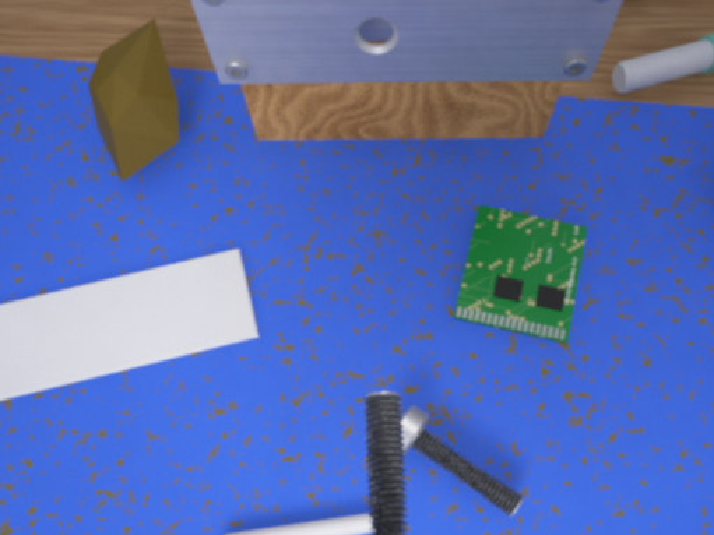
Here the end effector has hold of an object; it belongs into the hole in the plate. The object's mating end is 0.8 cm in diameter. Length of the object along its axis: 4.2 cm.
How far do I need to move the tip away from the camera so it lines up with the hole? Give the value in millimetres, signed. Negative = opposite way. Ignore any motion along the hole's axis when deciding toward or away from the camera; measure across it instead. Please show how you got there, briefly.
Tip at (382, 396), hole at (376, 36)
Gap along the axis ≈ 89.2 mm
Pushed straight in, it lands at (379, 43)
Its miss has a component of 7.2 px farther from the camera
Scale that way ≈ 3.4 px/mm
Offset = 7.2 / 3.4 = 2.1 mm
=> -2.1
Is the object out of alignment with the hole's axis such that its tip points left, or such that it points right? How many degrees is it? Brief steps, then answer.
Tip at (382, 396)
20 mm back along its center line: (387, 494)
If it were straight, that would be at (383, 495)
The difference has a component of 3.3 px right
At about 5.12 px/mm, that's 3.3 / 5.12 = 0.6 mm
Its back end leans asin(0.6 / 20) = 2° that way, so its tip points left
=> 2 degrees left
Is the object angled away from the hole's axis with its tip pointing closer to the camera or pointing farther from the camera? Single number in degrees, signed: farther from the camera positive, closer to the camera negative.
0
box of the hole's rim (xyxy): [358, 21, 393, 50]
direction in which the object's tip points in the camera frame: [-0.04, -0.96, 0.27]
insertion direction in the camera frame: [-0.01, -0.96, 0.27]
